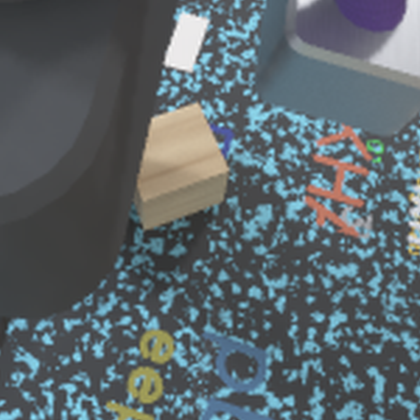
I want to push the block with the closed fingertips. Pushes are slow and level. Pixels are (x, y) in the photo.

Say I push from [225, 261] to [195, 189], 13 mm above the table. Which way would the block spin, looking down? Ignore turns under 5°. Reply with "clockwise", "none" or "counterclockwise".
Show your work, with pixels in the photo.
In the photo, it goes mostly up.
The center of mass is at [171, 167].
The push's line passes right of the center of mass.
Pushing up, right of the center of mass, turns it counterclockwise.
Answer: counterclockwise
